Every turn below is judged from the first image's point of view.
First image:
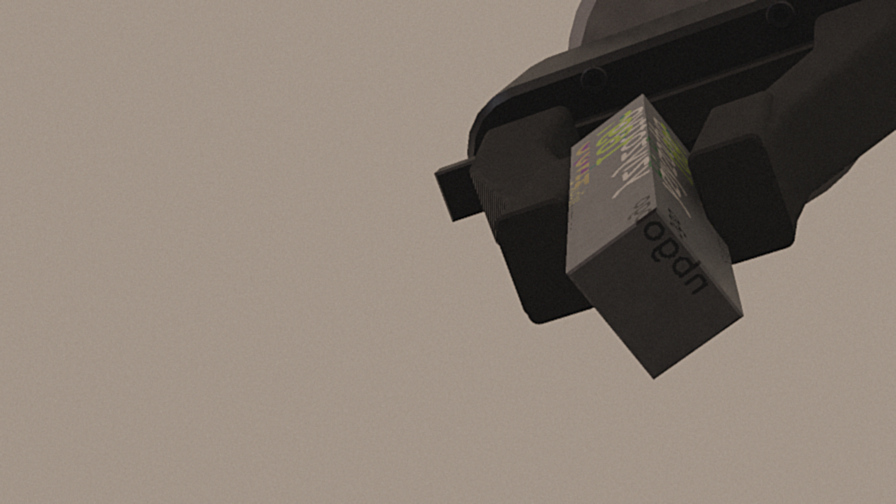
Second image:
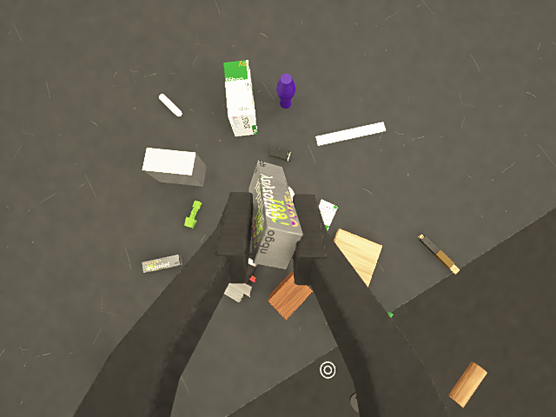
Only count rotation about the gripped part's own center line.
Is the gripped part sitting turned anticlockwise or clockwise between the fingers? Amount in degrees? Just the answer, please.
17° anticlockwise

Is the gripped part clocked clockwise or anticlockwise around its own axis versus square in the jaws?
Anticlockwise
